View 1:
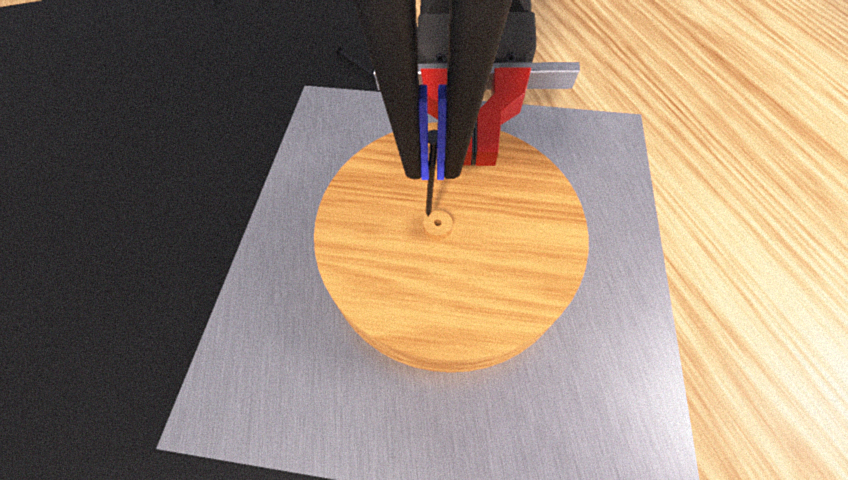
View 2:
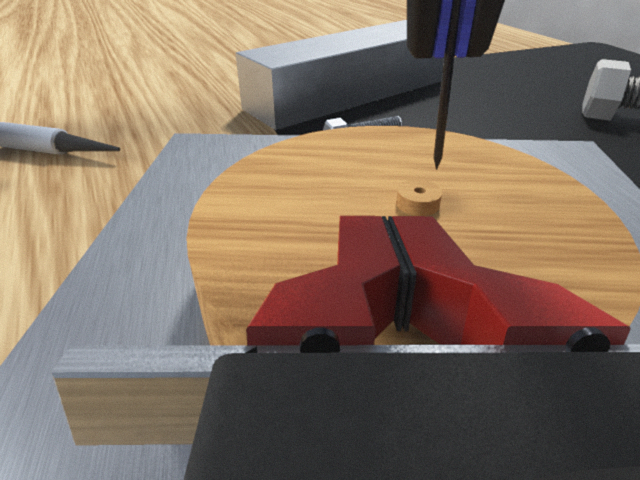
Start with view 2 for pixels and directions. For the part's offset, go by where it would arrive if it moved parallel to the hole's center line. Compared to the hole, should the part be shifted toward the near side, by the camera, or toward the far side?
Toward the near side, 2.1 mm.
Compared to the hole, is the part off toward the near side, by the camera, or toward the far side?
Toward the far side, 2.1 mm.
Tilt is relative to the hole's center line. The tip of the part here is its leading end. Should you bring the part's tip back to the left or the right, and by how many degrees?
The left, 3°
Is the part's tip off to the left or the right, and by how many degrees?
The right, 3°
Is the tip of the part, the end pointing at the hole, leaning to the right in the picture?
Yes
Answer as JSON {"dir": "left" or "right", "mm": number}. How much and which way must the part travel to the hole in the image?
{"dir": "left", "mm": 3.8}
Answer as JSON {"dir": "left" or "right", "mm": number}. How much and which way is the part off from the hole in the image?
{"dir": "right", "mm": 3.8}
